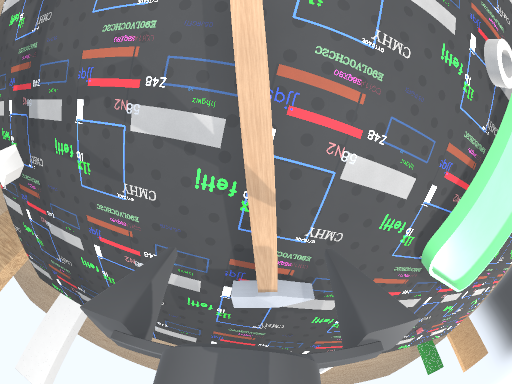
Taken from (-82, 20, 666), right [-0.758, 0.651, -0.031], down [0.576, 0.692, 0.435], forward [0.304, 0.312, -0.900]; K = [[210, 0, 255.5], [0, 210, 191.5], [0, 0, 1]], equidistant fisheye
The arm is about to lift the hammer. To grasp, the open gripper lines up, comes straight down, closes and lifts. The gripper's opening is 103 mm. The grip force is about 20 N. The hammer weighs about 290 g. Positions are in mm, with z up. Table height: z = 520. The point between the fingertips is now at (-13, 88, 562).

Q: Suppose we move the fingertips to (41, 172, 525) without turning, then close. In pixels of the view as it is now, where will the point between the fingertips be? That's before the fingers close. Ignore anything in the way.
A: (265, 296)

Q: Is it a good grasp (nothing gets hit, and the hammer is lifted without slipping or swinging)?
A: No.
